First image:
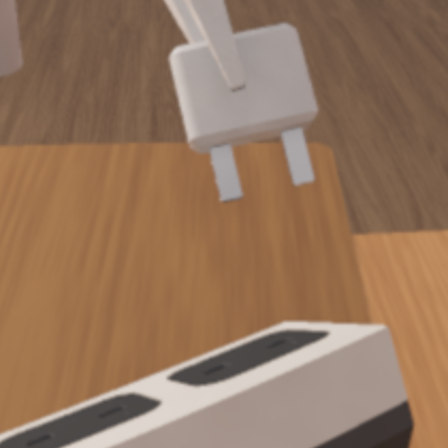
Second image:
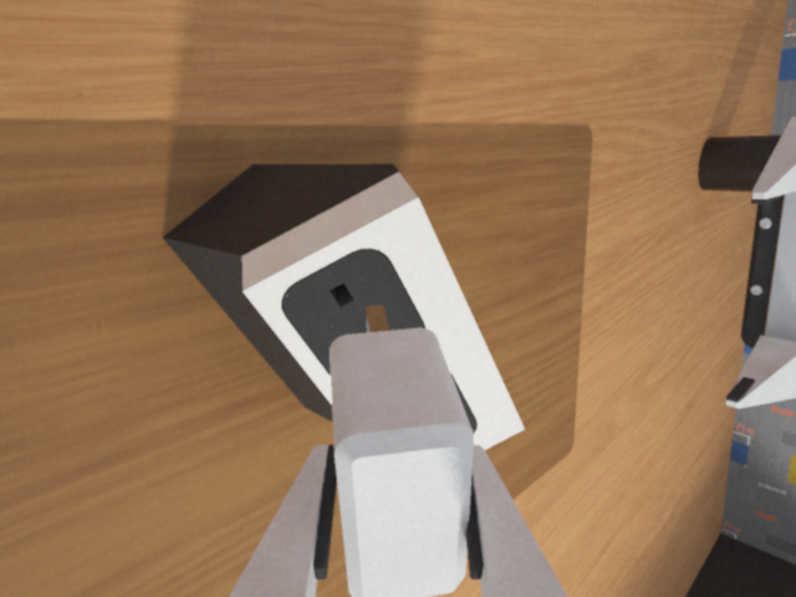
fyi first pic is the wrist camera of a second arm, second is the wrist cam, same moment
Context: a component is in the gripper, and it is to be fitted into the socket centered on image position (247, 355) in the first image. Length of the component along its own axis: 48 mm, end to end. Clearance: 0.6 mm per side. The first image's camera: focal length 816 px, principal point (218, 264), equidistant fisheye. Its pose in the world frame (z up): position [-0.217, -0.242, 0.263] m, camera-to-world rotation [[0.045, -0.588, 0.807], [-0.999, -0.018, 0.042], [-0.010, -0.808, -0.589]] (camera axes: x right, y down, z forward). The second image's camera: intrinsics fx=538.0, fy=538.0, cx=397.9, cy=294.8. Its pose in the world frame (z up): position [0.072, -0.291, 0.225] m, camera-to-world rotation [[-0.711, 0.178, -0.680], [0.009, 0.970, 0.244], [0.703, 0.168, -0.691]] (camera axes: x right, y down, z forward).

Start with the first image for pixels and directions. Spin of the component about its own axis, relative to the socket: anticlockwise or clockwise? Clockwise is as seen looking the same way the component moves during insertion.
clockwise
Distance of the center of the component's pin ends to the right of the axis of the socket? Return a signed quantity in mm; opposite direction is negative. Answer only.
20
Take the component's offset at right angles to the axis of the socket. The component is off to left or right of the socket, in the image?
Right
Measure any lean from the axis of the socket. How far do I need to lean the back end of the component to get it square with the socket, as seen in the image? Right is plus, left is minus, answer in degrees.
-4°
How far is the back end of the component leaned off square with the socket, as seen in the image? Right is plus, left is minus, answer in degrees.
4°
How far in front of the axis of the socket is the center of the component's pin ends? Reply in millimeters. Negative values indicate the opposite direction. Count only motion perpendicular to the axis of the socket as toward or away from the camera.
-4
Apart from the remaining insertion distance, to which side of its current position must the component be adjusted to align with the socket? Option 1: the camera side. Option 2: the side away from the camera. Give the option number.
1
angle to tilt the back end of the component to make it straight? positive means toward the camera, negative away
+6°
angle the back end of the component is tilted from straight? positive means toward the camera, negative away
-6°
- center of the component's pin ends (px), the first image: (268, 192)
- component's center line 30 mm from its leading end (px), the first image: (244, 96)
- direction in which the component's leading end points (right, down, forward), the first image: [0.23, 0.97, -0.02]
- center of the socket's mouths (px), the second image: (357, 319)
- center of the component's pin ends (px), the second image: (376, 357)
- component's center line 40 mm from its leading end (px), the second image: (401, 493)
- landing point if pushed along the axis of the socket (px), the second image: (344, 266)
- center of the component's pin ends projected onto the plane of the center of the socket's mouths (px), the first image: (310, 333)
